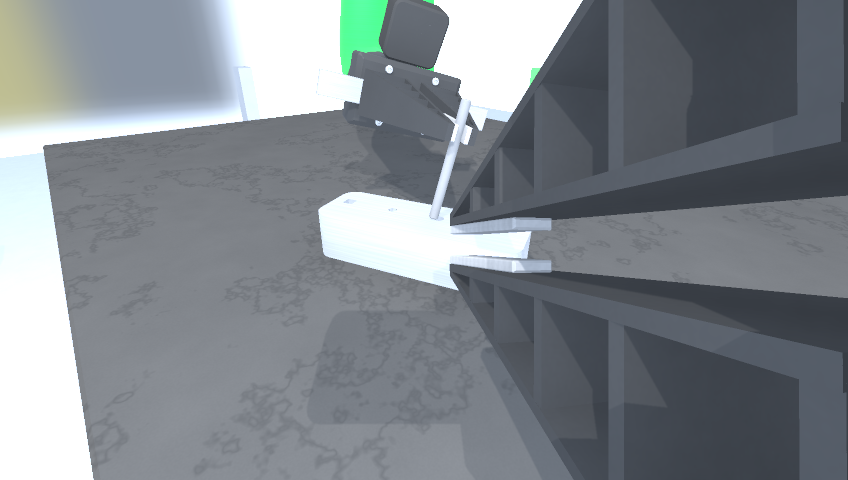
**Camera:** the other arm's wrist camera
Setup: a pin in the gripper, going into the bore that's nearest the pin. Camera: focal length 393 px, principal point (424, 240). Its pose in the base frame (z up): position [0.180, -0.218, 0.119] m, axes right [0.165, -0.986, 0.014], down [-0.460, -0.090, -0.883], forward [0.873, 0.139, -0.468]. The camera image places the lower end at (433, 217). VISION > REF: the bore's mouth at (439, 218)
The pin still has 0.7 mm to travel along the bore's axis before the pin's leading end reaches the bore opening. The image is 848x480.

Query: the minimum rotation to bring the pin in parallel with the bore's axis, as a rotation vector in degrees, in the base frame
[-13, -6, 0]
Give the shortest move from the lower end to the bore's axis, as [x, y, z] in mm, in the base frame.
[0.7, -3.1, 0.0]
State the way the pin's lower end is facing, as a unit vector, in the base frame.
[-0.10, 0.22, -0.97]
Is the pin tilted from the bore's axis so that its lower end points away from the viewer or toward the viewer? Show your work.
If it were straight, the pin would be seen about 65° from end-on
It's seen about 70° from end-on
Its rear end leans 70 - 65 = 5° away from the viewer, so its lower end points toward the viewer
Answer: toward
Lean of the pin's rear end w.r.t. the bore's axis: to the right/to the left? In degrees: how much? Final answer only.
right, 13°
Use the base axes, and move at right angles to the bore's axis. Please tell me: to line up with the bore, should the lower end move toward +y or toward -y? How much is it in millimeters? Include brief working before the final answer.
Move to the right ≈ 3.2 mm, along [0.12, -0.99, 0.00]
Move away from the viewer ≈ 0.3 mm, along [0.99, 0.12, 0.00]
y: 3.2 × -0.99 + 0.3 × 0.12 = -3.1 mm
Answer: -y, 3.1 mm
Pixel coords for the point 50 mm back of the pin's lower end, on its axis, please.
(458, 127)
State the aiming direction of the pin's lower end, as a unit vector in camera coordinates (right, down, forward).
[-0.25, 0.88, 0.40]
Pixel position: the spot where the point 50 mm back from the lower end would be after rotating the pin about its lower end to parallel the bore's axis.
(435, 125)
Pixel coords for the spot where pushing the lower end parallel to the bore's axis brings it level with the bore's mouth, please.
(433, 218)
